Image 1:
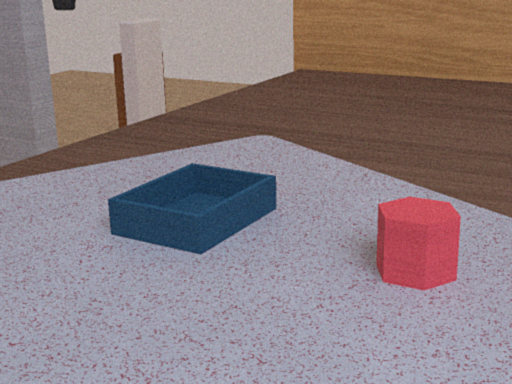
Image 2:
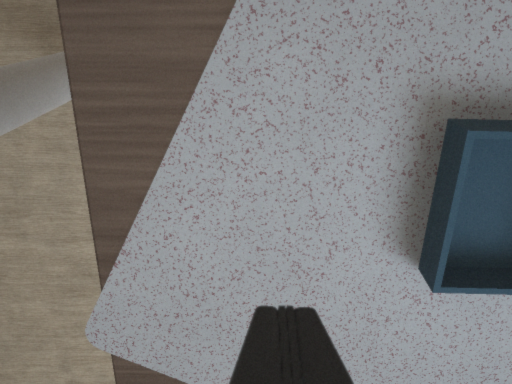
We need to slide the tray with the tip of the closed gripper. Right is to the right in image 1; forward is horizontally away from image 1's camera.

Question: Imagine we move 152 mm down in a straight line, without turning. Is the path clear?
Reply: No
